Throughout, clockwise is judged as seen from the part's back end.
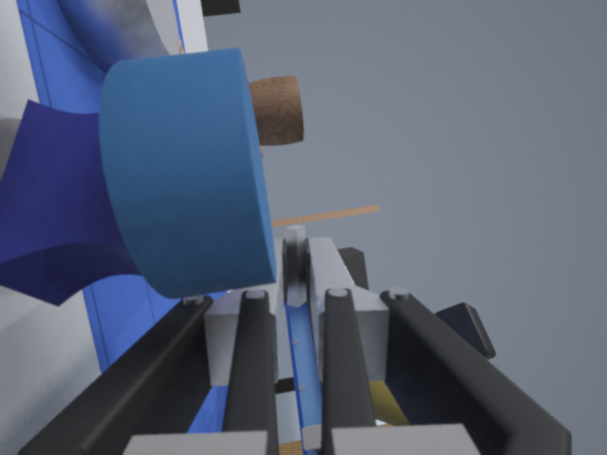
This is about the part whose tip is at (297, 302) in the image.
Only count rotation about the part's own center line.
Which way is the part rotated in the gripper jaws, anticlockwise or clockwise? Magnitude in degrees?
clockwise, 27.8°

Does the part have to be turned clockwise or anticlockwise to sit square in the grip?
anticlockwise
